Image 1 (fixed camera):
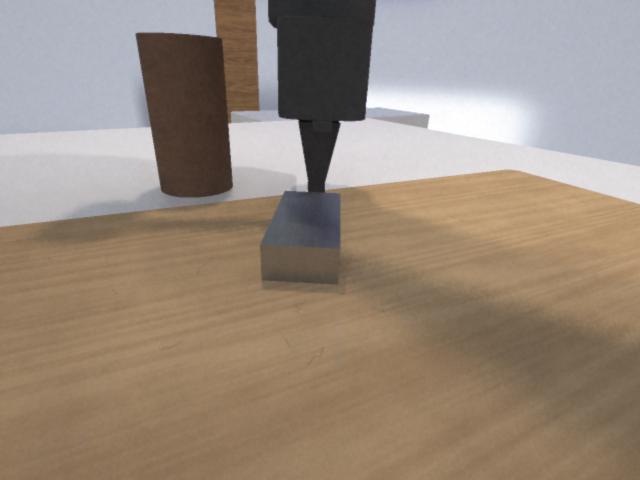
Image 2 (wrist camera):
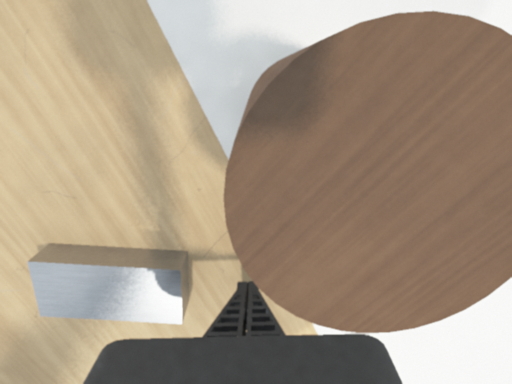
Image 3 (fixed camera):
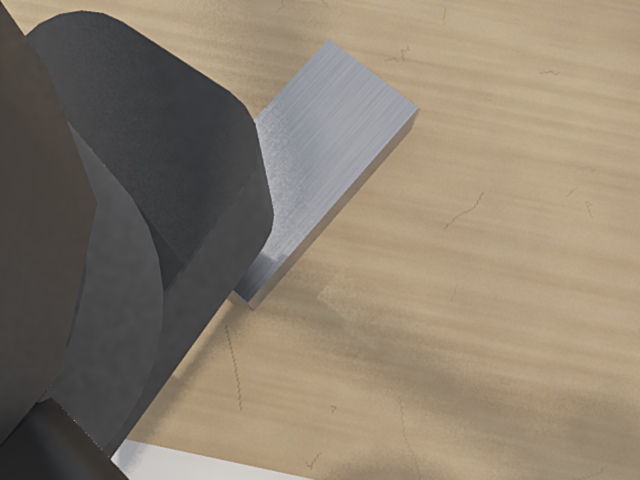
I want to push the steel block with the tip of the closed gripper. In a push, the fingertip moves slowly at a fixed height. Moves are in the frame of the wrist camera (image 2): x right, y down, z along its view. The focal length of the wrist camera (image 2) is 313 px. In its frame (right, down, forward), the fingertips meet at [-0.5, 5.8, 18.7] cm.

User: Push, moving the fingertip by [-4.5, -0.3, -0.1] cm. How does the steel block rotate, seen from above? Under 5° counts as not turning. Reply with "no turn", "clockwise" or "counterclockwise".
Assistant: no turn

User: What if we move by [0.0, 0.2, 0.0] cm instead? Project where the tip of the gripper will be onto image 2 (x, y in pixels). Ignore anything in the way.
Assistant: [248, 292]
